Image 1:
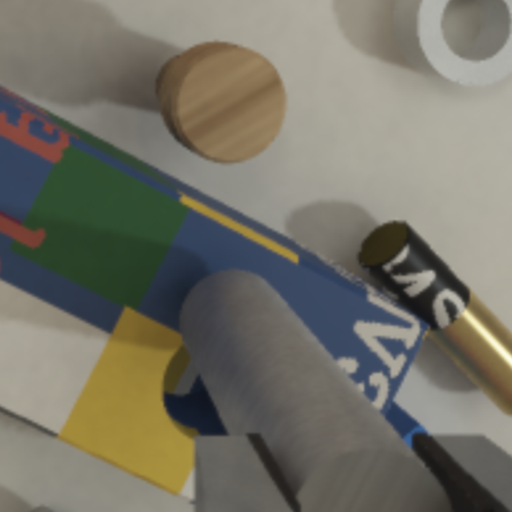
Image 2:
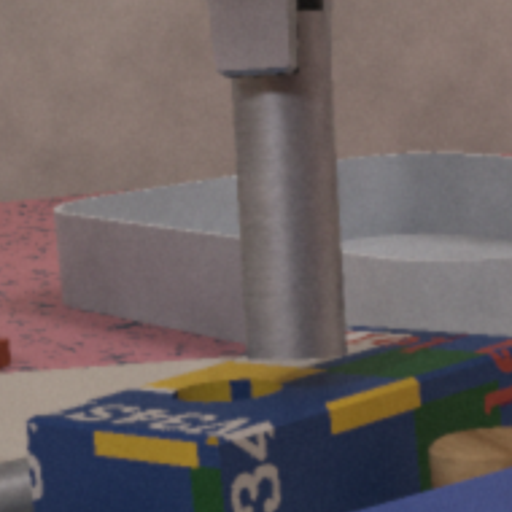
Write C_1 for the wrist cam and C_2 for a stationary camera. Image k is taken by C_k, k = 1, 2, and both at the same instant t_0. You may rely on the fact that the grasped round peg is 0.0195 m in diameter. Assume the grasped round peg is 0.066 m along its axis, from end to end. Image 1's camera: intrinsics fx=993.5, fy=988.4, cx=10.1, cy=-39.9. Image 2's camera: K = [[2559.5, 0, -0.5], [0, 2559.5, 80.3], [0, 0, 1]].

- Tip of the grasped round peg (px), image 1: (232, 322)
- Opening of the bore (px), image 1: (217, 387)
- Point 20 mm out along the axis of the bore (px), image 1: (258, 438)
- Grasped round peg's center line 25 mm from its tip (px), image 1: (271, 380)
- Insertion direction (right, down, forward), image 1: [-0.13, -0.01, 0.99]
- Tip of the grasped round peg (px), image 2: (296, 356)
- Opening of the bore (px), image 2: (226, 390)
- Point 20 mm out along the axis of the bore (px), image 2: (217, 289)
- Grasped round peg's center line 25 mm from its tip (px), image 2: (289, 227)
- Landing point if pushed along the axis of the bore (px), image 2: (299, 388)
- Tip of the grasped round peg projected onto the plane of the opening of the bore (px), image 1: (220, 309)
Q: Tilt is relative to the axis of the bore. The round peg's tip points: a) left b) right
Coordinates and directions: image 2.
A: a
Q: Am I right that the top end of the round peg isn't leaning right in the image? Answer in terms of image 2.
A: No
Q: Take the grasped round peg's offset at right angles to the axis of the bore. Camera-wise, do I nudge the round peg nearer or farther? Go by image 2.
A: farther
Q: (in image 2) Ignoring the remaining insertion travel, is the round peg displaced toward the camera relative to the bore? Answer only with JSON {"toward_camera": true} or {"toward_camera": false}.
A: {"toward_camera": true}
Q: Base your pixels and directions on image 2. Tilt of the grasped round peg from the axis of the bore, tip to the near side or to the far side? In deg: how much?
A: Near side, 6°
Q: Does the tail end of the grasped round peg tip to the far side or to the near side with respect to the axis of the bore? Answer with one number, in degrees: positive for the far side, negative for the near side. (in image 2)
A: 6
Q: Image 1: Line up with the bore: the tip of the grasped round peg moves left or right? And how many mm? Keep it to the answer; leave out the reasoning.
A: Left, 0.6 mm
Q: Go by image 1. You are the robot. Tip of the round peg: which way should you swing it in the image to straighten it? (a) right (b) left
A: b
